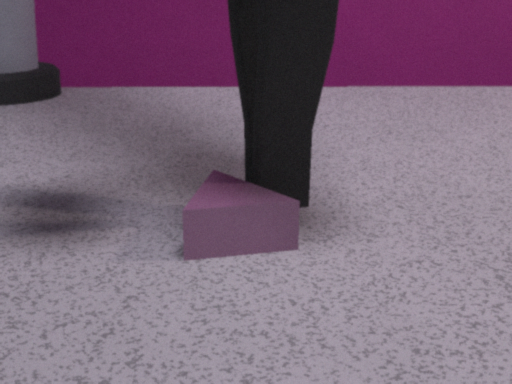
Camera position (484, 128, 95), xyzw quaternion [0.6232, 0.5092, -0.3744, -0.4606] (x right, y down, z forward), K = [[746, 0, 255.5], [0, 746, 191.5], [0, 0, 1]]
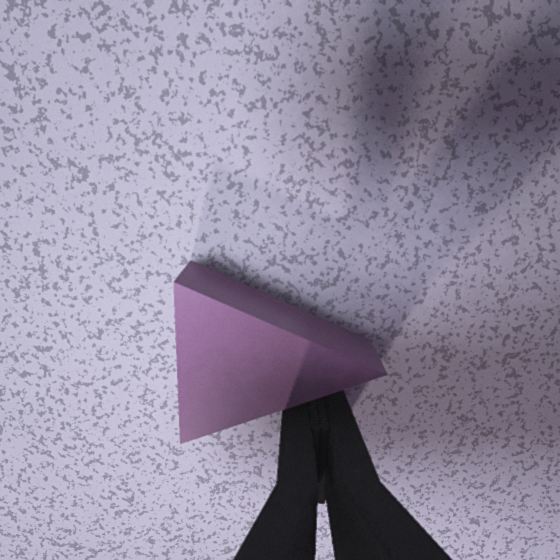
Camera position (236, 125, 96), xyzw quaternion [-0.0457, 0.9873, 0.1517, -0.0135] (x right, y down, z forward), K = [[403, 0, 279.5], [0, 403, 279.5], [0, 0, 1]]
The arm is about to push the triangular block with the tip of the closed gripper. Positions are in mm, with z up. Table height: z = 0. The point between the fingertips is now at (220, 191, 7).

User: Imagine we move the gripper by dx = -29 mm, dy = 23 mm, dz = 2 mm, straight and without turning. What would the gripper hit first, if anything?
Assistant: Nothing

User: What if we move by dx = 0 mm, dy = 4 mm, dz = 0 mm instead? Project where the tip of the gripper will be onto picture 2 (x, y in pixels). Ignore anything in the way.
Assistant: (310, 436)

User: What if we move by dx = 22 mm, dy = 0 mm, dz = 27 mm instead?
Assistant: (211, 504)

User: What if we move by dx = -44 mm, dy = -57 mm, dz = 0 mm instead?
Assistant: (538, 222)
